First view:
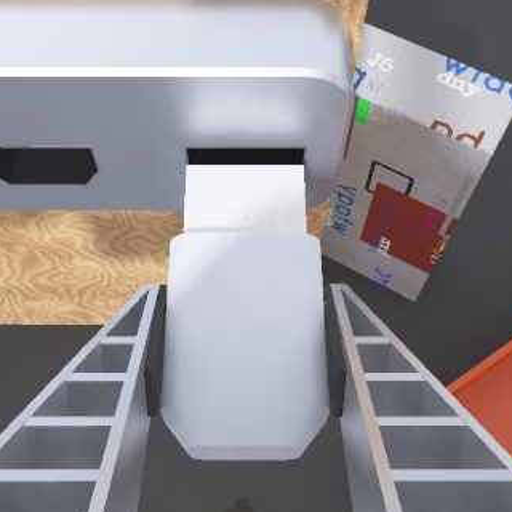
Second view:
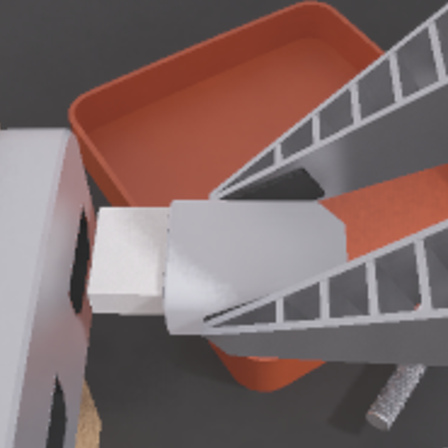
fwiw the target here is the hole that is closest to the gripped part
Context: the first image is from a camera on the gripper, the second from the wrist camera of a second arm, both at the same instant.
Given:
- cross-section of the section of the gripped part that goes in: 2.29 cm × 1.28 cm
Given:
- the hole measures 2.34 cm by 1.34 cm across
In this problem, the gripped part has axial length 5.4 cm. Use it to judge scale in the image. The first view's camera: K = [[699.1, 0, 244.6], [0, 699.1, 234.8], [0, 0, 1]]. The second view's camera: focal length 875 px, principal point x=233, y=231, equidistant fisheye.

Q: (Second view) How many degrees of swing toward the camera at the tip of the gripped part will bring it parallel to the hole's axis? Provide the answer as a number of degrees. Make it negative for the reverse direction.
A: 0
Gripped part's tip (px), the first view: x=245, y=182
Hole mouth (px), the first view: x=245, y=167
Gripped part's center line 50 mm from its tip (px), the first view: x=245, y=429
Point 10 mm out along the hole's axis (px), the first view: x=245, y=208
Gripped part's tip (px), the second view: x=97, y=265
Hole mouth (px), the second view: x=80, y=265
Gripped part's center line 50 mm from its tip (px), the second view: x=326, y=267
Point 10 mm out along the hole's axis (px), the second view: x=125, y=266
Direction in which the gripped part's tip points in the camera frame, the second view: [-1.00, -0.01, 0.03]
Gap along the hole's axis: 3.8 mm
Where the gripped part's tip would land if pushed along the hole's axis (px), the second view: x=80, y=265
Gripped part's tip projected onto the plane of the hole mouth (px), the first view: x=245, y=166
